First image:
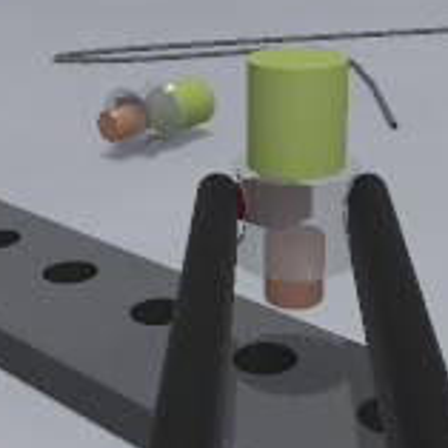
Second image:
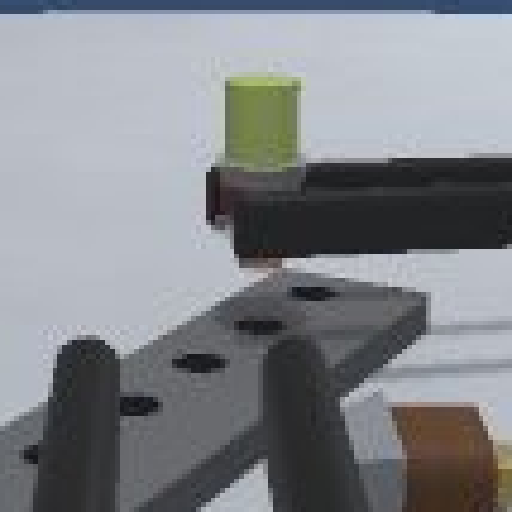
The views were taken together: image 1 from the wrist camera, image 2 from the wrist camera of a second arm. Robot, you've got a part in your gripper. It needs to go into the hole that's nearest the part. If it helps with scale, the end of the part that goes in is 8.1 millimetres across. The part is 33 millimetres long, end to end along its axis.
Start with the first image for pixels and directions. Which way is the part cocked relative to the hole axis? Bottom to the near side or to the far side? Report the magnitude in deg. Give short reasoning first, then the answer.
If it were straight, the part would be seen about 64° from end-on
It's seen about 64° from end-on
Its back end leans 64 - 64 = 0°
Answer: 0°
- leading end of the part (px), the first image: (293, 297)
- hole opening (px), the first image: (265, 358)
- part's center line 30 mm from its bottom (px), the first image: (297, 82)
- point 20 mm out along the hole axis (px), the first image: (264, 227)
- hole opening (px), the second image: (259, 325)
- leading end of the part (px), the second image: (260, 264)
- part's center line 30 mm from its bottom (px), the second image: (262, 97)
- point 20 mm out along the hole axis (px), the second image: (262, 216)
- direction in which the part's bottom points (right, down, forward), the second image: [0.01, 0.93, 0.36]
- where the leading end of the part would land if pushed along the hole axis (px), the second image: (259, 318)
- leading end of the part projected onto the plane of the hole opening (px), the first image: (293, 361)

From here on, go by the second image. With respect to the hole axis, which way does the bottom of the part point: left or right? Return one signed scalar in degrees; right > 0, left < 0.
0

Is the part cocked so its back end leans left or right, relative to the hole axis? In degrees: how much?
0°
